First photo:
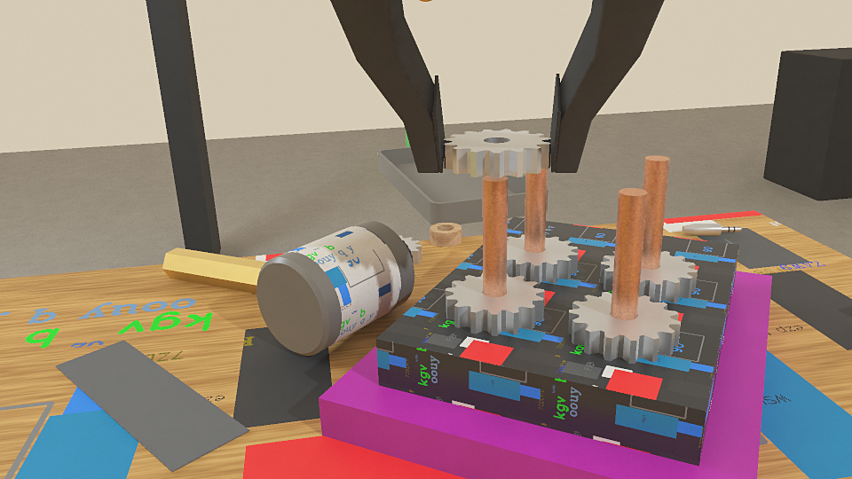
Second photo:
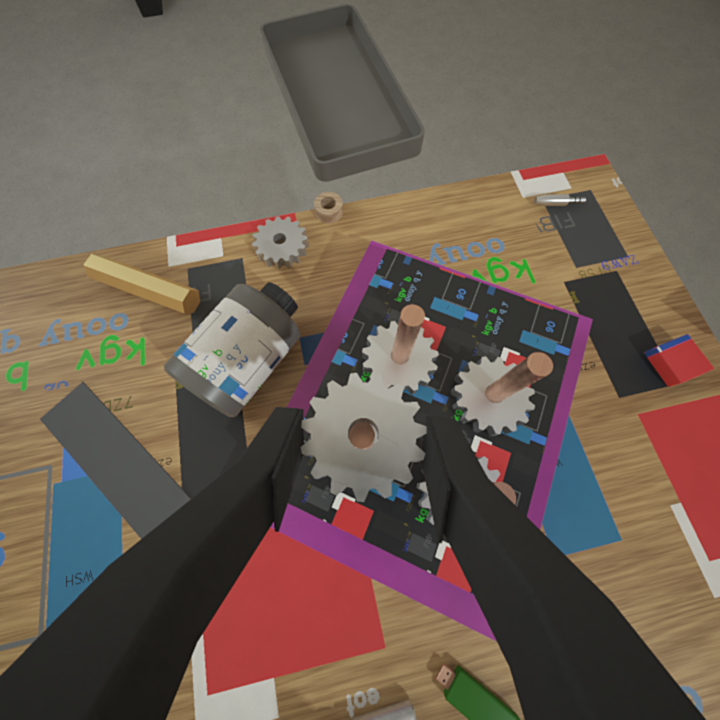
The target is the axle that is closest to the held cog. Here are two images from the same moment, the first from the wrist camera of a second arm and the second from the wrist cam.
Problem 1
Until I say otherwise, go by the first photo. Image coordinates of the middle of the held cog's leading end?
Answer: (496, 164)
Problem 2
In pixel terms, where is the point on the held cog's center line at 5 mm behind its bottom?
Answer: (496, 150)
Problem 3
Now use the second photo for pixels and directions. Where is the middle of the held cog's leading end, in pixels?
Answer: (363, 436)
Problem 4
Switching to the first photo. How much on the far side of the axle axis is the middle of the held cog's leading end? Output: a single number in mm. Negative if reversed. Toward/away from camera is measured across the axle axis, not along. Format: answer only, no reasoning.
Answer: -1.4
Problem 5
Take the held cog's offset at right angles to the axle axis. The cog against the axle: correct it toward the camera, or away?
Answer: away
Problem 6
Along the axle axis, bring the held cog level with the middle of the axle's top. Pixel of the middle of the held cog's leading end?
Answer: (496, 179)
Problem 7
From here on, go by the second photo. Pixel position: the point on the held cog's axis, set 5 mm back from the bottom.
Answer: (363, 435)
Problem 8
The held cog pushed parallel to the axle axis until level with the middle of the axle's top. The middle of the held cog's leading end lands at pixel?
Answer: (363, 438)
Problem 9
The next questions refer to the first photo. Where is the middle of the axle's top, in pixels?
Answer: (495, 178)
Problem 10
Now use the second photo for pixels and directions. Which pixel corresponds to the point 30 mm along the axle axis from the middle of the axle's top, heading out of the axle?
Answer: (361, 421)
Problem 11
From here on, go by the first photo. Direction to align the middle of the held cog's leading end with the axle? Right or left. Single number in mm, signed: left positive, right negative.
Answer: 0.6
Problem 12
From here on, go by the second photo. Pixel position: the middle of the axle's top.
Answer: (361, 434)
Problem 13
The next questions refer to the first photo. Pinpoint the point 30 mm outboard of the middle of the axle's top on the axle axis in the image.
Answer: (495, 97)
